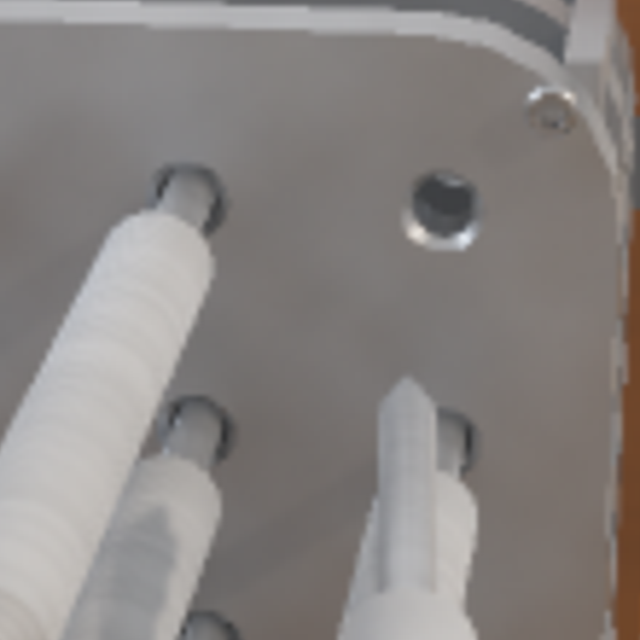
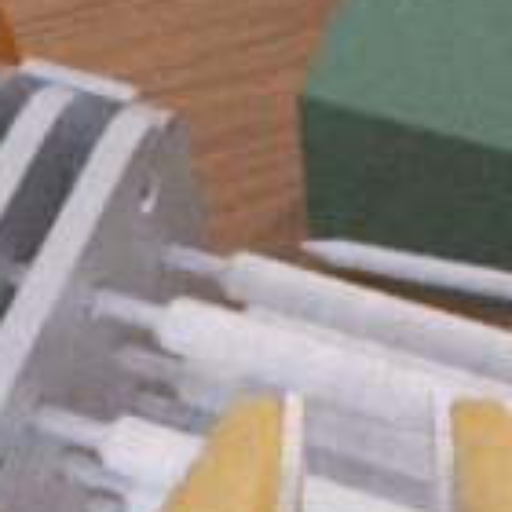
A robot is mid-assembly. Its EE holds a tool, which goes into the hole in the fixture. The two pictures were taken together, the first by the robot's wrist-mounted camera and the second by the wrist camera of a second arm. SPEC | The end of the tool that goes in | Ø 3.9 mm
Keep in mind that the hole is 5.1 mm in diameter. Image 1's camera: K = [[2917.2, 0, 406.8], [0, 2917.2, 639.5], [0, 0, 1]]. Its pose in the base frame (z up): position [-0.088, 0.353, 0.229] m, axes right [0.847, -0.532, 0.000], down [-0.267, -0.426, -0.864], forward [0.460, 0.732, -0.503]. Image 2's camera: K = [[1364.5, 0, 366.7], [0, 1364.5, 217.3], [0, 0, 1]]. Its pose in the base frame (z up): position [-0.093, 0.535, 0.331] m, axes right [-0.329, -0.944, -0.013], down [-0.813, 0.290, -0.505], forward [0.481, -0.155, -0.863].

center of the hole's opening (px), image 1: (442, 211)
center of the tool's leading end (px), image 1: (407, 378)
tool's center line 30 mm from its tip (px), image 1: (407, 583)
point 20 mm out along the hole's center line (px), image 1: (415, 314)
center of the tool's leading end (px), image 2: (300, 245)
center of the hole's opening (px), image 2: (149, 193)
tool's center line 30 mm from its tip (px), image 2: (485, 281)
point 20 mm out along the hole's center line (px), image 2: (265, 227)
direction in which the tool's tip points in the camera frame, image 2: [-0.97, -0.19, 0.12]
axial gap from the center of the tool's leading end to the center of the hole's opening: 25.8 mm
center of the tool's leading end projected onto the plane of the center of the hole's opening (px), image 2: (151, 200)
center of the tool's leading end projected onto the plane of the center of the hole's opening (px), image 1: (442, 239)

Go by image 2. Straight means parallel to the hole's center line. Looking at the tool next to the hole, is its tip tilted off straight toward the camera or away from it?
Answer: Its tip is tilted off toward the camera.

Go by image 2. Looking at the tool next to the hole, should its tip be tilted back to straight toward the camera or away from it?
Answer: Its tip should be tilted back away from the camera.

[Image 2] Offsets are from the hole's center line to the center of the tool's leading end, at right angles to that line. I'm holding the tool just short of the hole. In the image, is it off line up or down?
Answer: down

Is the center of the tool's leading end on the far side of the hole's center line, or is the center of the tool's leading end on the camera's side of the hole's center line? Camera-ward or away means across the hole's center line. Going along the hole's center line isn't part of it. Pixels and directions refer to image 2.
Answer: far side

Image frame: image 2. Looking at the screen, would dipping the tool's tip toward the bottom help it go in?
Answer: No
